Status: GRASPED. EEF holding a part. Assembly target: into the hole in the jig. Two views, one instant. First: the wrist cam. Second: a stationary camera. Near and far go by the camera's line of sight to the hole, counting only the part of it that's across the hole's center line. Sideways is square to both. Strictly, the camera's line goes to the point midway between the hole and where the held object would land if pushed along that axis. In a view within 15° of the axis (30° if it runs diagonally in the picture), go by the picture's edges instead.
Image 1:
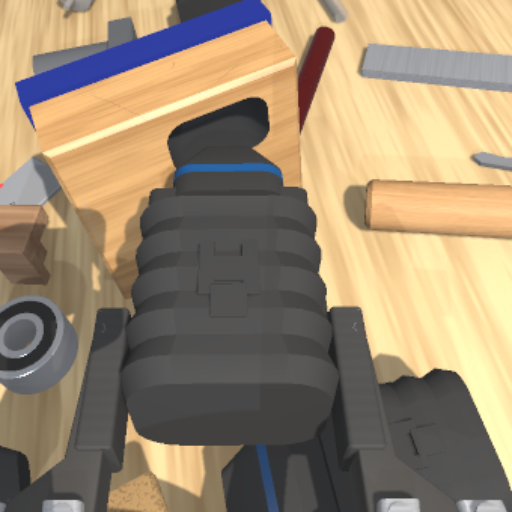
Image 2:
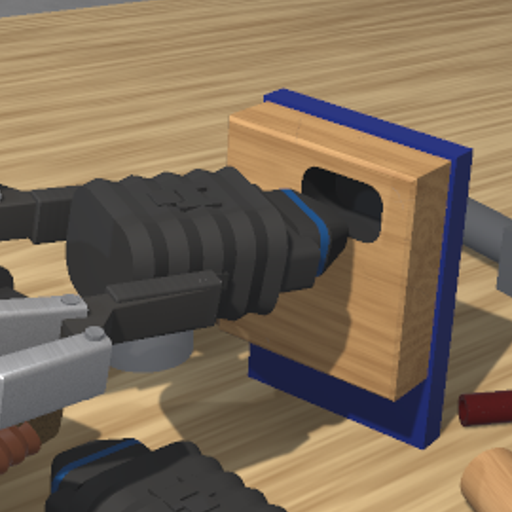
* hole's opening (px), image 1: [220, 135]
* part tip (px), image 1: [228, 158]
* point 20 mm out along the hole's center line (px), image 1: [247, 182]
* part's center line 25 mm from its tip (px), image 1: [228, 223]
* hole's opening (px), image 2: [341, 204]
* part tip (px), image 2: [334, 227]
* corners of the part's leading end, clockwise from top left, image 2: [324, 201], [350, 226], [344, 253], [318, 228]
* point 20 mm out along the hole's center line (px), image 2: [301, 224]
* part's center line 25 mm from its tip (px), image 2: [263, 237]
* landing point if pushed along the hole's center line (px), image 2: [340, 224]
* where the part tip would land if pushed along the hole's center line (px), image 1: [224, 151]
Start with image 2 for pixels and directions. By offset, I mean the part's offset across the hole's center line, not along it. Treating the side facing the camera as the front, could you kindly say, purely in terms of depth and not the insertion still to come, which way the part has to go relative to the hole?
Toward the front
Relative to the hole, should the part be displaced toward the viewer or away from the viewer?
Toward the viewer
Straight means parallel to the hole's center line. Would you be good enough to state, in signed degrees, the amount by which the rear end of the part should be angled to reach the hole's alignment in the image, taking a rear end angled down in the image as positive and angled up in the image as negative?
+16°
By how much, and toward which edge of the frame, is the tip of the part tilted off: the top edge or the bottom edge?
16° toward the bottom edge
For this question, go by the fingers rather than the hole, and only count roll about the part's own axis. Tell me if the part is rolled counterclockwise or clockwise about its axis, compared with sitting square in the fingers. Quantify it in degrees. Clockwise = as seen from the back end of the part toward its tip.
0 deg
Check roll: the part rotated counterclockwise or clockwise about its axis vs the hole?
clockwise
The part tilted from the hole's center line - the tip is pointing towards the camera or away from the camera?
towards
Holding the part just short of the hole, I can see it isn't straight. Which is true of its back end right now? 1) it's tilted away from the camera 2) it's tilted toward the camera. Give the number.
1
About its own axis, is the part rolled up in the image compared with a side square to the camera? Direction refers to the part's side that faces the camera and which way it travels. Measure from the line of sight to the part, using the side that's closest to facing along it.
no
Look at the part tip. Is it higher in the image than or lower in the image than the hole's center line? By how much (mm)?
5.5 mm lower
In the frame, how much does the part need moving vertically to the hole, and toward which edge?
5.5 mm, toward the top edge
